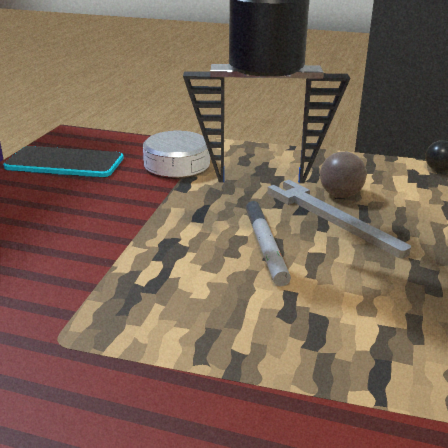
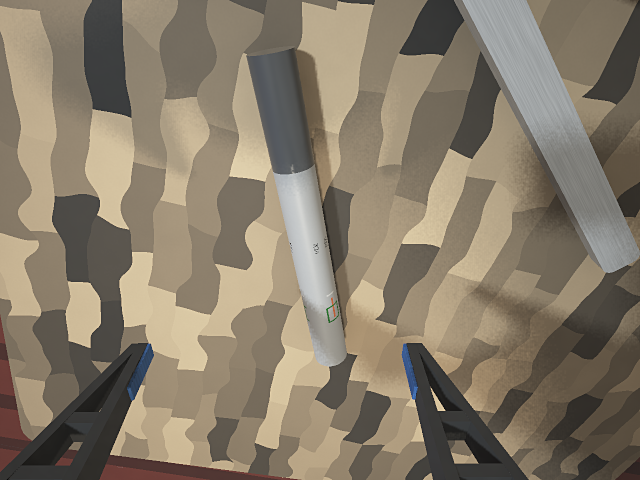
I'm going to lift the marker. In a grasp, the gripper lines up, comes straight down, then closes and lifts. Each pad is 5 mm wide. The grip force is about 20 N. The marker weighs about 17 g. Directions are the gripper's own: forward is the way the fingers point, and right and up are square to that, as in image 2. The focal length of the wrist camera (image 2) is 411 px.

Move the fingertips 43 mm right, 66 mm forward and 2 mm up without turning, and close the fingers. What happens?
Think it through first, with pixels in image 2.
Open fingertips: [308, 228] and [475, 228]
Their height above the table: 6 mm
Way in: a finger hits the marker at [306, 243].
Answer: A finger hits the marker on the way in.
